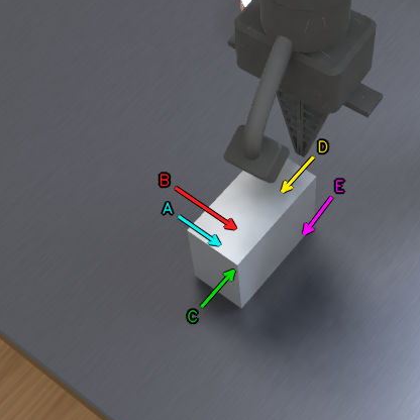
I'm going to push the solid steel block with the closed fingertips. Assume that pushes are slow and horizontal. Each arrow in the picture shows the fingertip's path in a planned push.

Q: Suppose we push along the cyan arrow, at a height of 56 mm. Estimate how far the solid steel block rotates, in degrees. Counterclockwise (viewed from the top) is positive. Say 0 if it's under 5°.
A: 23
